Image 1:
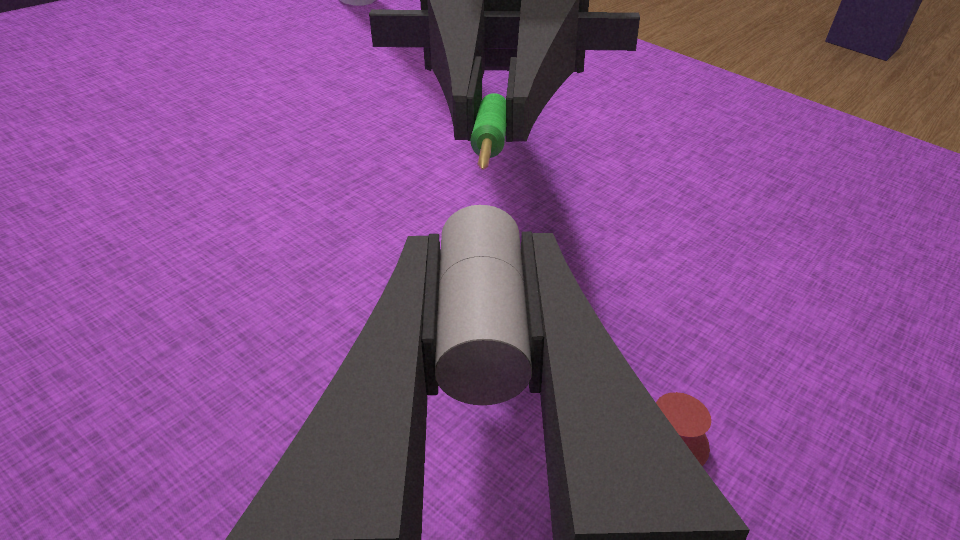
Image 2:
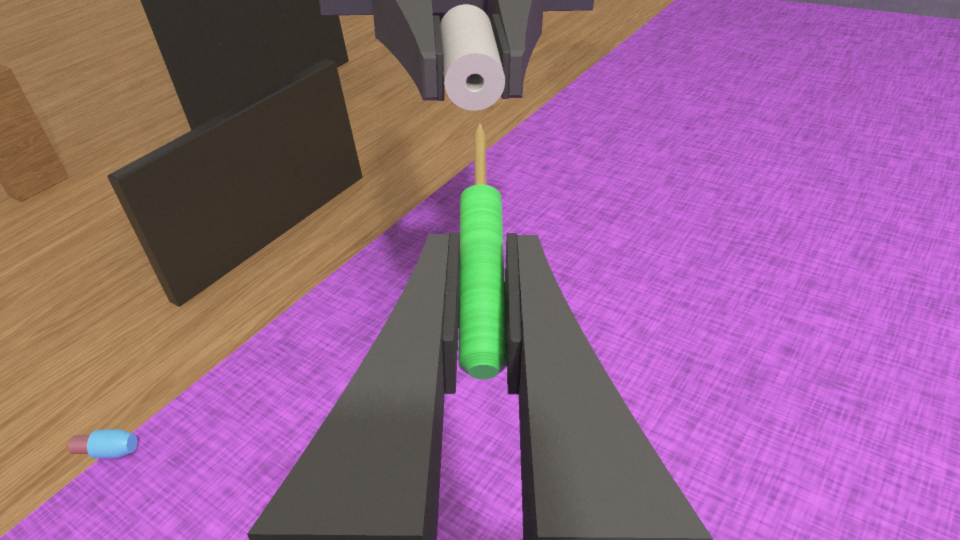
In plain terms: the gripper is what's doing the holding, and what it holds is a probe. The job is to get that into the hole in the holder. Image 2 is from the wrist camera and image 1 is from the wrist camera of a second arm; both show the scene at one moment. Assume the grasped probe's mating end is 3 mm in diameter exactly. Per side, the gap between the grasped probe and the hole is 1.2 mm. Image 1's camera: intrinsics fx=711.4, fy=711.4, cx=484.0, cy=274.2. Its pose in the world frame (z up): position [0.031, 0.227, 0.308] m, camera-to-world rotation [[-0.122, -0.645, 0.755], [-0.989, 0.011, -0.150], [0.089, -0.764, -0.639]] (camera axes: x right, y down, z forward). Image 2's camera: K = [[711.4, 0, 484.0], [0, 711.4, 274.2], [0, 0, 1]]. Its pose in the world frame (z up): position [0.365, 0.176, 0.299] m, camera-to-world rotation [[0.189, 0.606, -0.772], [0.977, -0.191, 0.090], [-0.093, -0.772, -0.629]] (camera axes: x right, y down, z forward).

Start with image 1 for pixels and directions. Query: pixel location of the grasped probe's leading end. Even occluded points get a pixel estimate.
(482, 168)
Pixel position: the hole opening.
(480, 237)
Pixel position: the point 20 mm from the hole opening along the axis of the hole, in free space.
(479, 190)
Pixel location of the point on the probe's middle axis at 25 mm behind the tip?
(487, 143)
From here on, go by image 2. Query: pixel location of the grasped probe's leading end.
(479, 124)
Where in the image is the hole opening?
(474, 82)
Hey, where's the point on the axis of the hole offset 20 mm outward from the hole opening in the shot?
(480, 112)
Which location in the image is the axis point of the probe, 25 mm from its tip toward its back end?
(480, 191)
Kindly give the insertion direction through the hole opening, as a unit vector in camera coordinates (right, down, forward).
[-0.09, -0.63, 0.77]
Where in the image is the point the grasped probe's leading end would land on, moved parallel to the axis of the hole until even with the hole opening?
(472, 79)
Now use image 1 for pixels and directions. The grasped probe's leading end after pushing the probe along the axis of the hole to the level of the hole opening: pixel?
(484, 233)
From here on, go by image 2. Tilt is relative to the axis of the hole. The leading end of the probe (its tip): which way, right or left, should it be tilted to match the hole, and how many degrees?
Left, 6.2°
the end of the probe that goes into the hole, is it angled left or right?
right
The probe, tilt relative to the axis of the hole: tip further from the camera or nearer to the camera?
nearer
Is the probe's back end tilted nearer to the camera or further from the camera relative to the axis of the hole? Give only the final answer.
further
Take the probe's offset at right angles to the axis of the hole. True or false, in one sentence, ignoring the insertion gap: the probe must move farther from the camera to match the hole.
True, it must move farther from the camera.
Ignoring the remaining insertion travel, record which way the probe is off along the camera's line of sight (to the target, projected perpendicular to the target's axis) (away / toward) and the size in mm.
Toward, 1.2 mm
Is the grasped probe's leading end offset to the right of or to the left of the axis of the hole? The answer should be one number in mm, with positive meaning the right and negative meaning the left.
-0.7
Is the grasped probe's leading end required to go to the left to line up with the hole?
no
